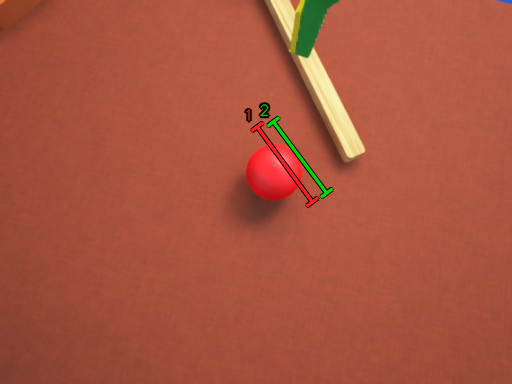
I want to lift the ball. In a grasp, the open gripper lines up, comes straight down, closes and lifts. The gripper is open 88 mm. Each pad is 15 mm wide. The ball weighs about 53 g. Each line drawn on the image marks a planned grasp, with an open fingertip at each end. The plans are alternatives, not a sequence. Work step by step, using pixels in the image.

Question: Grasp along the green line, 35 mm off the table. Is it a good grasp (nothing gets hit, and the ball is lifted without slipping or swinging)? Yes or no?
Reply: Open fingertips: (273, 121) and (326, 193)
Way in: clear.
The fingers overlap it by 11 mm from their tips.
They meet a corner or a slope.
That's too steep for friction to hold.
Answer: No

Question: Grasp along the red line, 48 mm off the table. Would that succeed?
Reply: Open fingertips: (257, 126) and (312, 201)
Way in: clear.
The fingers overlap it by 7 mm from their tips.
They meet a corner or a slope.
That's too steep for friction to hold.
Answer: No
